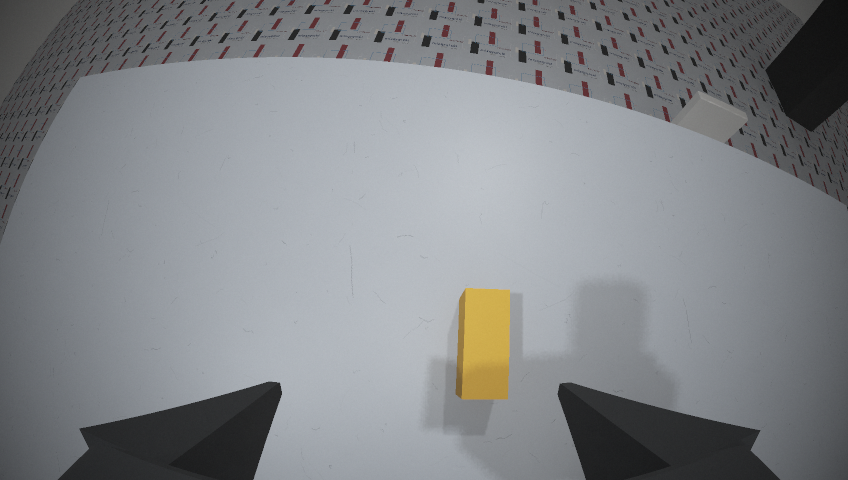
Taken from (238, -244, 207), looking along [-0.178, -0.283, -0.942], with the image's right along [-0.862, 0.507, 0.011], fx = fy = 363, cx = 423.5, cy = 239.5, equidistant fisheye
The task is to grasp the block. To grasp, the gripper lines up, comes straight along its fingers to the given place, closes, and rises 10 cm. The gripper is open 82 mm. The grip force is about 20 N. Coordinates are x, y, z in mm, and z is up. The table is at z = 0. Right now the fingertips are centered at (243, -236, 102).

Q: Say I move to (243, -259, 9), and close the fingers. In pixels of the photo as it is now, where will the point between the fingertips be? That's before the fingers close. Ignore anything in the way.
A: (397, 343)

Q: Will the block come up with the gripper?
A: No

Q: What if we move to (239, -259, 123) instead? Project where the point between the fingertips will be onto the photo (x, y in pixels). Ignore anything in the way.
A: (385, 308)

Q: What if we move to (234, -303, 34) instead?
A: (367, 254)
